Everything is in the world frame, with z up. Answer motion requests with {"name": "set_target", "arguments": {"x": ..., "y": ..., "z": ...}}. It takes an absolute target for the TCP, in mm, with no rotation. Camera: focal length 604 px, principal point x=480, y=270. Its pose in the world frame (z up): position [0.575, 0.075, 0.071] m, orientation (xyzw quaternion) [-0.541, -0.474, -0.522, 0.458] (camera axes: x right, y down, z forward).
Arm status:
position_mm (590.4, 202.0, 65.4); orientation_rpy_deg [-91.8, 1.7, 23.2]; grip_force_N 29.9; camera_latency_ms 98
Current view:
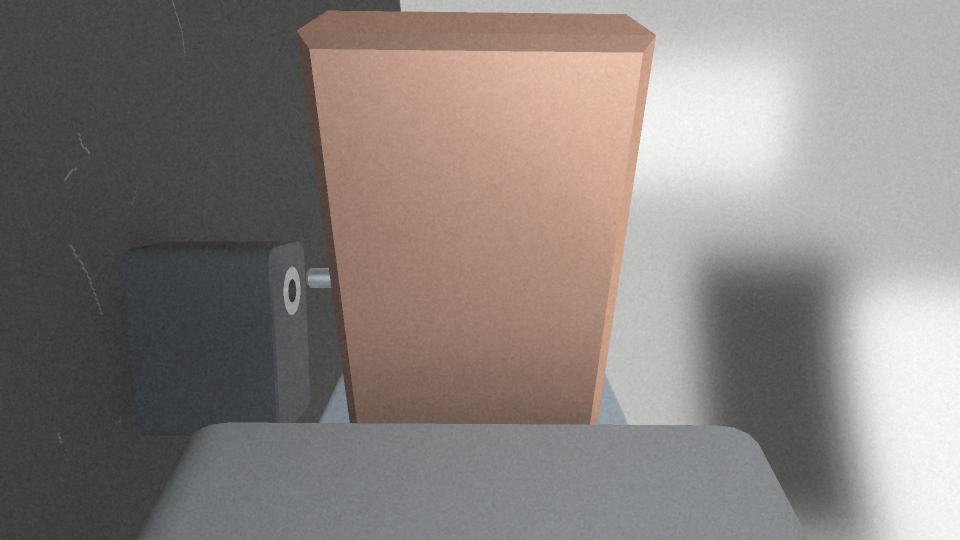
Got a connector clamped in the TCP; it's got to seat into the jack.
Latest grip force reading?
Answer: 29.9 N

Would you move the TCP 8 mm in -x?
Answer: {"name": "set_target", "arguments": {"x": 582.4, "y": 202.0, "z": 65.4}}

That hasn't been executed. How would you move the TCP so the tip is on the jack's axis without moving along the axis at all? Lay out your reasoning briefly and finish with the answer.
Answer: Now at (590.4, 202.0, 65.4)
Move by (2.7, 0.4, 0.0)
x: 590.4 + 2.7 = 593.1
y: 202.0 + 0.4 = 202.4
z: 65.4 + 0.0 = 65.4
=> {"name": "set_target", "arguments": {"x": 593.1, "y": 202.4, "z": 65.4}}
